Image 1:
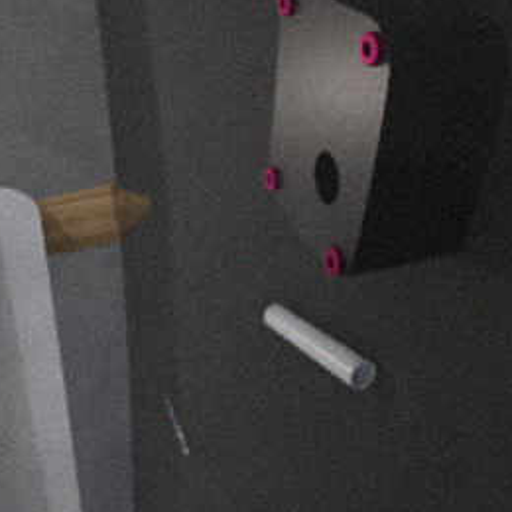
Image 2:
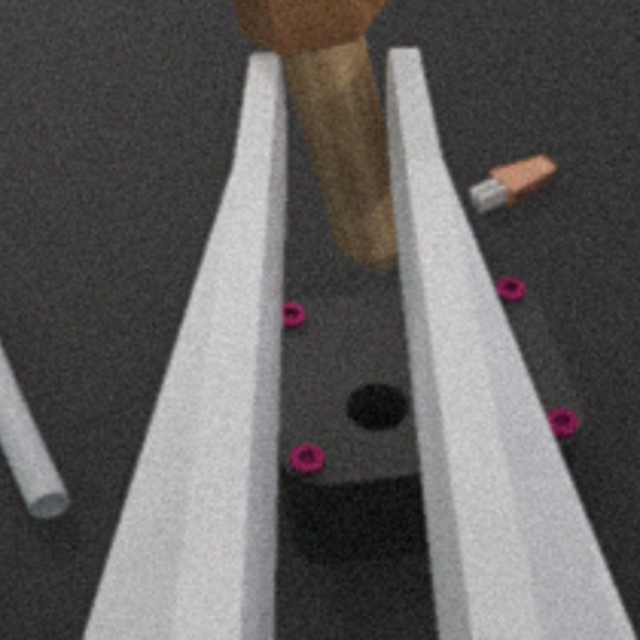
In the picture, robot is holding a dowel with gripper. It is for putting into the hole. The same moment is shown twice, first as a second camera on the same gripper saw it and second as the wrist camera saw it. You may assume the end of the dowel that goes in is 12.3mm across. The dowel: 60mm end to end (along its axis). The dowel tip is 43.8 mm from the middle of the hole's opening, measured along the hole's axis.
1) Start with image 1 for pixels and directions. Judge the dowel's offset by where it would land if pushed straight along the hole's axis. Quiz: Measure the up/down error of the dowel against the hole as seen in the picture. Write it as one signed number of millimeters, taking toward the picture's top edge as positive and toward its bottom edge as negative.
-1.4 mm

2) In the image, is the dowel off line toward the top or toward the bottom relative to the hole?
Toward the bottom

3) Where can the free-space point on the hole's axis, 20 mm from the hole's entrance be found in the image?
[249, 187]

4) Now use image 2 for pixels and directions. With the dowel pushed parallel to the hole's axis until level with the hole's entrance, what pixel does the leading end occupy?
[381, 419]

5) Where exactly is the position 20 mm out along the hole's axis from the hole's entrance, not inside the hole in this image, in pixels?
[377, 344]

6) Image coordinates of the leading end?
[382, 267]

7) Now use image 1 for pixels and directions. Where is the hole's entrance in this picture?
[326, 177]

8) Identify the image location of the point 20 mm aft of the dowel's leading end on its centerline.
[57, 225]

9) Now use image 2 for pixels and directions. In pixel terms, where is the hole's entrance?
[377, 406]

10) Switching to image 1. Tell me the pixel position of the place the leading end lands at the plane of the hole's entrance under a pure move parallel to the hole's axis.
[333, 183]

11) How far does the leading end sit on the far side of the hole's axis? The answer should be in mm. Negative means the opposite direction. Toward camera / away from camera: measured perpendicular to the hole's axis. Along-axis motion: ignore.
-3.1

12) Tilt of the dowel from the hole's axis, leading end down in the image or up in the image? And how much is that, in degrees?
Up, 7°

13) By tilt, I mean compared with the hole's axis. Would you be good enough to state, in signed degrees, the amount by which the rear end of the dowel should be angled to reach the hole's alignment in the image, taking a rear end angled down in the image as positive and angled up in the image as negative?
-7°

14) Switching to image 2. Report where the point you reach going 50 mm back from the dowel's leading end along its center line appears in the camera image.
[311, 6]

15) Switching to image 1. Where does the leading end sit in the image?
[149, 204]

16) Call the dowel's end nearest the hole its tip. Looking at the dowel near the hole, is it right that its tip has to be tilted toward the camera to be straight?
No

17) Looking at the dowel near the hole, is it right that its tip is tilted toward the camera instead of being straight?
Yes

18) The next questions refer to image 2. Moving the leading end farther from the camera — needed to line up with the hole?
Yes
